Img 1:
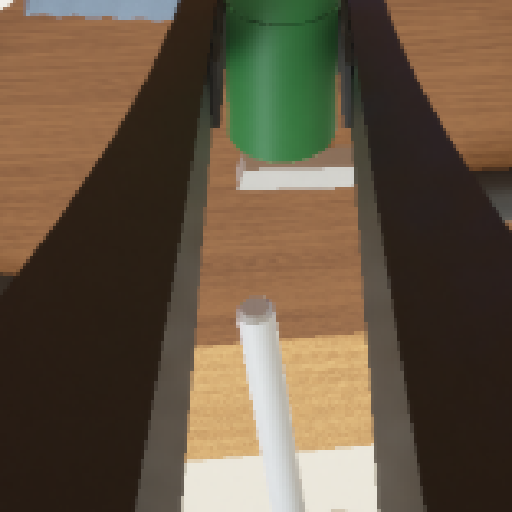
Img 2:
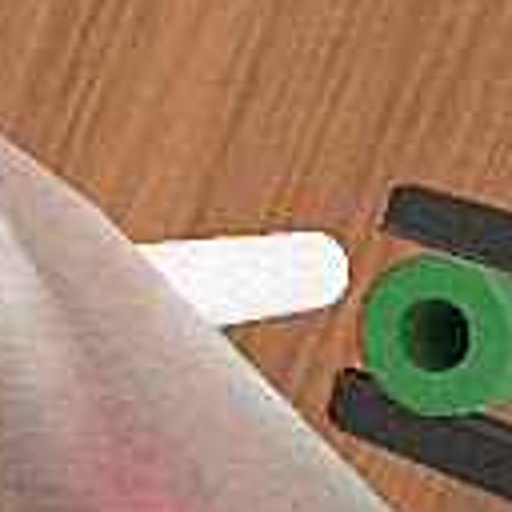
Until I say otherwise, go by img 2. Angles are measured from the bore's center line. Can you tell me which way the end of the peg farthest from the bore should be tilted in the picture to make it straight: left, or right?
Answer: Right
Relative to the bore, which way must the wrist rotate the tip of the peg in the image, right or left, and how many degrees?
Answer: Left, 6 degrees
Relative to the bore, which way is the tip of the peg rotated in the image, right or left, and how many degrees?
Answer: Right, 6 degrees
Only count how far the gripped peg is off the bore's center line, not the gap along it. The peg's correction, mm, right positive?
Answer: 1 mm
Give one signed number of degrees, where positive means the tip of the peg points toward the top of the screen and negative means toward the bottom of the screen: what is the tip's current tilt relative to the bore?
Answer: 5
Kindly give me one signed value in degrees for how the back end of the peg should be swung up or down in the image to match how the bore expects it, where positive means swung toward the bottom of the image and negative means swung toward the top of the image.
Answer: -5°
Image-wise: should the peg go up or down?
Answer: Down
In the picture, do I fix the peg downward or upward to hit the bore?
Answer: Fix it downward in the picture.
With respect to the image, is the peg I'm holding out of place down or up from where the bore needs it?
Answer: up
